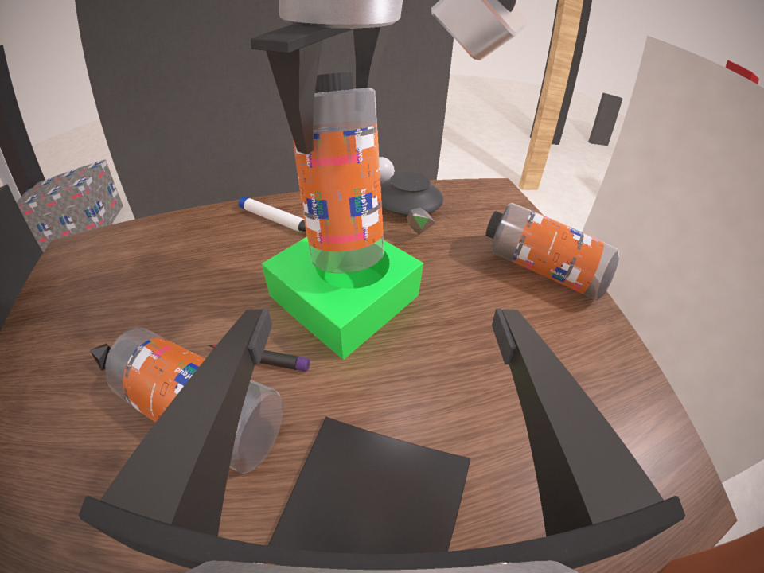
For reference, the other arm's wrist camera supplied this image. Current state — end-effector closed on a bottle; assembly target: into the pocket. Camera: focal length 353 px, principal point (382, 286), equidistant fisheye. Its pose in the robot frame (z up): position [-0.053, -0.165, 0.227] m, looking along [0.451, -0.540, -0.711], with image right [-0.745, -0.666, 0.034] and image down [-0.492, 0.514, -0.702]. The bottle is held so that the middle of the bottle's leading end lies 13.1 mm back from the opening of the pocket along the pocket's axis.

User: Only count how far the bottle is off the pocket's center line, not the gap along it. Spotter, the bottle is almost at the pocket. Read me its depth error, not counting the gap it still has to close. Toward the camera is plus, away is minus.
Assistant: +7.3 mm
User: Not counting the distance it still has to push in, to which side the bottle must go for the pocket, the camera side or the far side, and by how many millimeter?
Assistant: To the far side, 7.3 mm.
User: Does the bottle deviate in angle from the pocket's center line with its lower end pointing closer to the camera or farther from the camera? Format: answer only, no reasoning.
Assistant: closer
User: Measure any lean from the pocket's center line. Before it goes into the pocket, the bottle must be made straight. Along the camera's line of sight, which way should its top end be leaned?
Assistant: Toward the camera
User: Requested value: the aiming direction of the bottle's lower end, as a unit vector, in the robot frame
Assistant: [-0.21, 0.10, -0.97]
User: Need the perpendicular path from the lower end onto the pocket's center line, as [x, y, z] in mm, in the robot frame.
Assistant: [2.7, -7.8, 0.0]
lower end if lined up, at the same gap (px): (352, 249)
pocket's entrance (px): (352, 261)
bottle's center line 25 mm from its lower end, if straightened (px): (346, 230)
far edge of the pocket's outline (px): (351, 239)
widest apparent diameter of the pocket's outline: 74 px
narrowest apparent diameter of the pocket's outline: 49 px
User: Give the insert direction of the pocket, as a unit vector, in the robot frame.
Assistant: [0.00, 0.00, -1.00]
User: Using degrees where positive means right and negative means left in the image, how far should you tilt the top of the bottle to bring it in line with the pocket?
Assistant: 4°
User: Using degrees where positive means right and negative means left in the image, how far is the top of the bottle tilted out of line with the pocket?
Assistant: -4°
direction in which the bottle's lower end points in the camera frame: [0.05, 0.84, 0.54]
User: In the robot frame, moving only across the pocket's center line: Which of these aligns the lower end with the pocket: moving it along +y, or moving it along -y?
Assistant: -y
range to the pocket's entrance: 29.7 cm
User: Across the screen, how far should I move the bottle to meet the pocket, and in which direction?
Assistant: 3.8 mm to the right
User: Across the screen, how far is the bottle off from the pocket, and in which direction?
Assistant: 3.8 mm to the left
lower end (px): (347, 255)
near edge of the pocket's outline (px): (353, 288)
